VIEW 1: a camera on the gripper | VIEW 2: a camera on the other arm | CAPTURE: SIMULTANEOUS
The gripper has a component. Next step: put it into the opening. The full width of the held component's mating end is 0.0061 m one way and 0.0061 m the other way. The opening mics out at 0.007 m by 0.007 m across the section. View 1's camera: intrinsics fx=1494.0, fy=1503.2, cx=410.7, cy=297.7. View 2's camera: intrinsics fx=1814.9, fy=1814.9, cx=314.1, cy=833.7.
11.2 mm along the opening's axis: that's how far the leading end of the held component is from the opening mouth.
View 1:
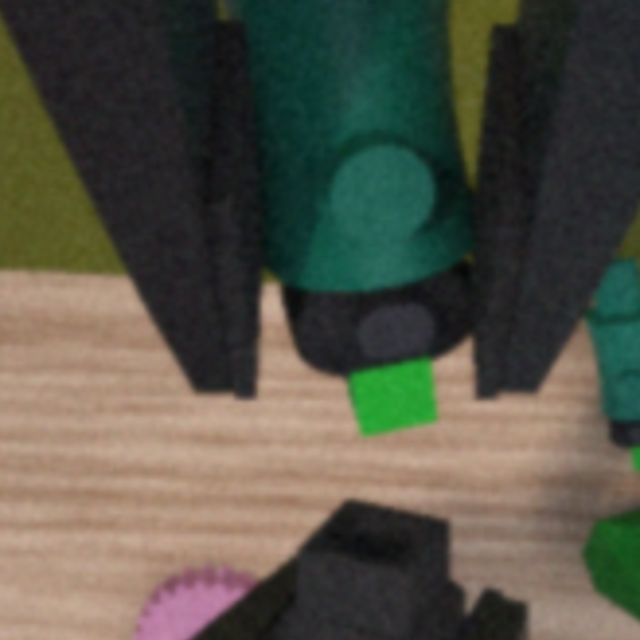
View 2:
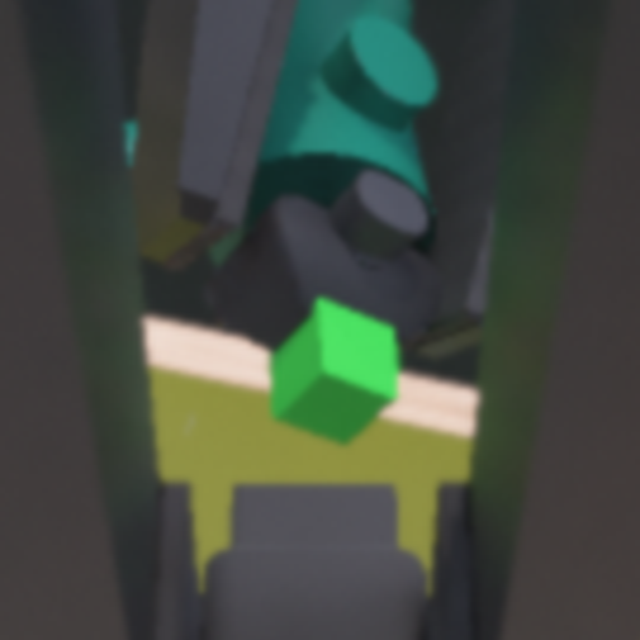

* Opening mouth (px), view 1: (375, 533)
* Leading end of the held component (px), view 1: (392, 410)
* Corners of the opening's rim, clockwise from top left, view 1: (354, 505), (430, 522), (397, 562), (318, 543)
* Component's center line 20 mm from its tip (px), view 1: (362, 177)
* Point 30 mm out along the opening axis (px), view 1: (379, 177)
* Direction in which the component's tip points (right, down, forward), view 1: [0.10, 0.87, 0.47]
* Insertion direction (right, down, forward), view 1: [-0.02, 0.94, 0.35]
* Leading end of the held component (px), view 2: (335, 410)
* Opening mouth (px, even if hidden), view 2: (314, 535)
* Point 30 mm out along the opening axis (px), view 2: (314, 230)
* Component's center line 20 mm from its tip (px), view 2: (317, 179)
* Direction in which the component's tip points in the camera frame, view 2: [0.06, 0.91, -0.41]
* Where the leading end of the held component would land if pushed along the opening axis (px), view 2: (336, 535)
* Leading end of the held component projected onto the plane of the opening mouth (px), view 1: (390, 537)
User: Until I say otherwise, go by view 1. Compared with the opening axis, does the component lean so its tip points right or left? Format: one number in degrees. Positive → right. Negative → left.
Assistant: 7.1
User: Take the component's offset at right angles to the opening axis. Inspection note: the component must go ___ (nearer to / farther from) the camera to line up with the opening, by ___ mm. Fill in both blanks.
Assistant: Farther from, 1 mm
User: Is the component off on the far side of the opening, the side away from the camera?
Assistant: No
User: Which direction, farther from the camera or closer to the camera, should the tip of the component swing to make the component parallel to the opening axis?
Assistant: Closer
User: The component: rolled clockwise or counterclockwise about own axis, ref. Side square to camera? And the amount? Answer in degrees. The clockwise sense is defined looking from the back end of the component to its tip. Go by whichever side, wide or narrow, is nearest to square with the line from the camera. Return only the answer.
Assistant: 7.1° counterclockwise
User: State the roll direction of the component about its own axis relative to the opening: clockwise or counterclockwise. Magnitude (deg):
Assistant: 33.8° counterclockwise
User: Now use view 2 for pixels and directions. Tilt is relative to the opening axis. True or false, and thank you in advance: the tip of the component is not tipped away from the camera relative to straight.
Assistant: False
